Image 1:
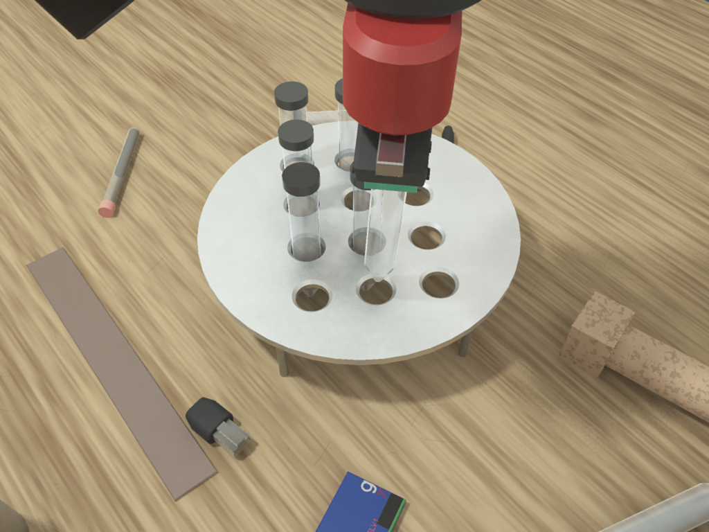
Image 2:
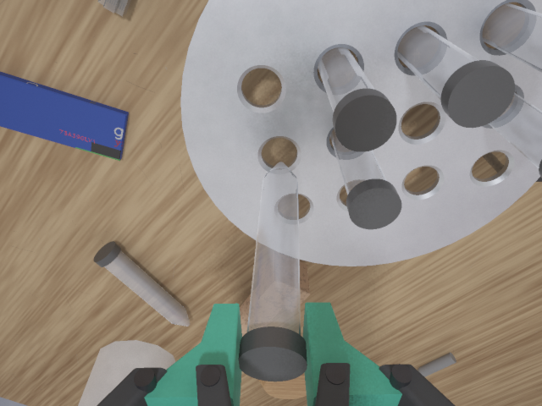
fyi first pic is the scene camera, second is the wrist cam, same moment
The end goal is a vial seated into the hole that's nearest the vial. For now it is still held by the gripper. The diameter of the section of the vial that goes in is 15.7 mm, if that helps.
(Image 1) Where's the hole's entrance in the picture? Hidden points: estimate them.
(376, 288)
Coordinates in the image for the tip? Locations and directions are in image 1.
(377, 278)
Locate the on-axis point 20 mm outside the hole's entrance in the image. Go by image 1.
(377, 264)
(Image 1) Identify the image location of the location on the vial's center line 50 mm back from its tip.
(385, 216)
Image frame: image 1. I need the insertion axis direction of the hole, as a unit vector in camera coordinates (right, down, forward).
[0.00, 0.64, 0.77]
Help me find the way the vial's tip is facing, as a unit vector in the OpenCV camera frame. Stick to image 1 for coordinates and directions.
[-0.04, 0.59, 0.81]
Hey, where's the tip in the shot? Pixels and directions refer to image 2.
(280, 165)
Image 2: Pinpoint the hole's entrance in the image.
(279, 155)
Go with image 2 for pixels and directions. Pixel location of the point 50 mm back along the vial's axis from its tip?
(277, 240)
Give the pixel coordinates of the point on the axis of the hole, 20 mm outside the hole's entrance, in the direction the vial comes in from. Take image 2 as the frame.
(280, 178)
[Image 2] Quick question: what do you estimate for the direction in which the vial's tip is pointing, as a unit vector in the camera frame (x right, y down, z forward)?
[0.04, -0.63, 0.77]
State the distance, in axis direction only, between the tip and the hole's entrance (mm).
8 mm
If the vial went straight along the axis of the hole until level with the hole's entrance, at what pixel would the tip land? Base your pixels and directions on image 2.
(280, 157)
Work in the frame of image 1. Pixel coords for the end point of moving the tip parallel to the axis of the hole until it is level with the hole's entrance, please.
(377, 288)
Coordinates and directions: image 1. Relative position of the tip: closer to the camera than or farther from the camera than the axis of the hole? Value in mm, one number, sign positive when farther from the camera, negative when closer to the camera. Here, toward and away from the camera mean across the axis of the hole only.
0
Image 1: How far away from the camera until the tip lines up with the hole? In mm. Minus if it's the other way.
0
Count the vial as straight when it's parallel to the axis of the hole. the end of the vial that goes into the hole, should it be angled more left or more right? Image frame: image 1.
right
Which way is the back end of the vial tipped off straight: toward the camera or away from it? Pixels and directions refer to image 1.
The back end is tipped toward the camera.
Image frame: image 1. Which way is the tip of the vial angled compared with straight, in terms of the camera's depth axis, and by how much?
Away from the camera, 3.2°
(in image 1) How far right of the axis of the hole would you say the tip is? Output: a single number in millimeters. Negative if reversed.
1
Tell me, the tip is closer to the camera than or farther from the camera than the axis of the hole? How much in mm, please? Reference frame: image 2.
farther, 1 mm
